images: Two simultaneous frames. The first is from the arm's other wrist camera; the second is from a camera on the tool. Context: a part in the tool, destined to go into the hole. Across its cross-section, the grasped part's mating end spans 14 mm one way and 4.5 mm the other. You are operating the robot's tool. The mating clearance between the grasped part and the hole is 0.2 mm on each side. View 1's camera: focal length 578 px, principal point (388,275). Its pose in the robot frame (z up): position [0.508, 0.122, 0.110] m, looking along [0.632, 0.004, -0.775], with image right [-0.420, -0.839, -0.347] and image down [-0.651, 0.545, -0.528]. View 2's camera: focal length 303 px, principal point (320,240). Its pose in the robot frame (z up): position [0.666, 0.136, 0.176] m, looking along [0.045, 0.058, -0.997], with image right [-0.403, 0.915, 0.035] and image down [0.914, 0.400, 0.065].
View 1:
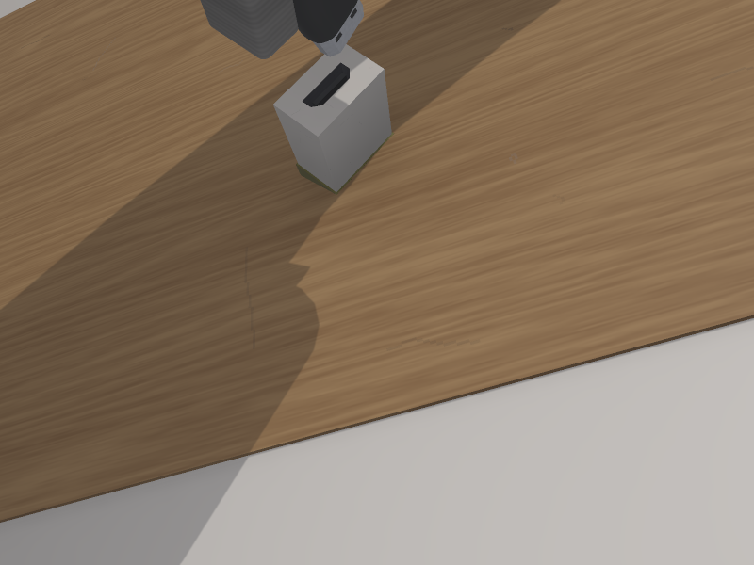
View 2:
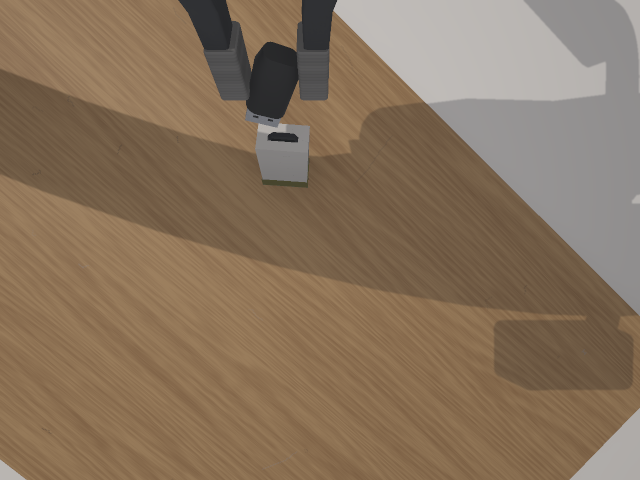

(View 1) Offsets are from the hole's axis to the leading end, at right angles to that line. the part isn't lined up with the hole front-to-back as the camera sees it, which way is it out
back, away from the camera

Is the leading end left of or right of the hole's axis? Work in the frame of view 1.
Right

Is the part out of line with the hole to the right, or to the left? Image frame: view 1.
right

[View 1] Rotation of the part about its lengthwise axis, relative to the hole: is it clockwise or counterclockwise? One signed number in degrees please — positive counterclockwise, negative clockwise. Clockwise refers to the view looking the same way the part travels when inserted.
3

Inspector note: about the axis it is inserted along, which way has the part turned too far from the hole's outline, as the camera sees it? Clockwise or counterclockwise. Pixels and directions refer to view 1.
counterclockwise

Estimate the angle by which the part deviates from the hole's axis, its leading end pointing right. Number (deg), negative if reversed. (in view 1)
15

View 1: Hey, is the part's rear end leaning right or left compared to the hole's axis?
Left

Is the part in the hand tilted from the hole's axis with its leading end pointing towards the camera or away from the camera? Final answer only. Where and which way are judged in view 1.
Away
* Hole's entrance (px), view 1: (328,86)
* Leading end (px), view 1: (345,31)
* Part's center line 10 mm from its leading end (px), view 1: (328,7)
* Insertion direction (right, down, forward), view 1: [0.07, 0.33, 0.94]
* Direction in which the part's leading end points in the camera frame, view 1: [0.28, 0.11, 0.95]
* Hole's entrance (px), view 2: (283,137)
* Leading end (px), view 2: (261,120)
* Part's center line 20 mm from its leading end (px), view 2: (271,88)
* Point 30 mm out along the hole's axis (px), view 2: (278,87)
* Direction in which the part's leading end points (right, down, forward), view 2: [-0.35, 0.25, 0.90]
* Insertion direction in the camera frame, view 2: [-0.06, 0.31, 0.95]
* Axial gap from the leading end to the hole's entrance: 11 mm
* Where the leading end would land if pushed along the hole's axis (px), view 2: (264,136)
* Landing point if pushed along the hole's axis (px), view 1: (351,63)

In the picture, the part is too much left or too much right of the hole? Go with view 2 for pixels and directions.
Too much left
